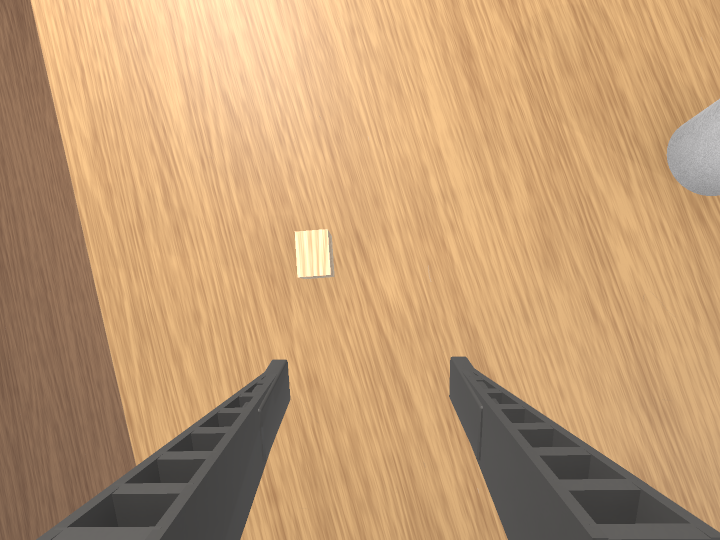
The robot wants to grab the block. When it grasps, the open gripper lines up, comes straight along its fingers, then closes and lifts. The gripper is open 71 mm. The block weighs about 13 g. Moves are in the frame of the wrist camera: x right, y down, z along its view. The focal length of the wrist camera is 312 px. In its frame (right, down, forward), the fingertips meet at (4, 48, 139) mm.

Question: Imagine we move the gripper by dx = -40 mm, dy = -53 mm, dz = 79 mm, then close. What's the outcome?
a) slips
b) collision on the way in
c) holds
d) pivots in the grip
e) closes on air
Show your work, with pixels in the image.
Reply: Open fingertips: (258, 264) and (359, 261)
Their height above the table: 31 mm
Way in: clear.
Between the pads: nothing. They close 2 mm short of it.
Answer: e

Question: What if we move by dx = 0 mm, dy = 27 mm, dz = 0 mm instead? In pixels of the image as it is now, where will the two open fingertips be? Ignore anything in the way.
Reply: (289, 439) and (449, 437)

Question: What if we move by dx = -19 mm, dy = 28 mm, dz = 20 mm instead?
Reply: (260, 420) and (400, 418)
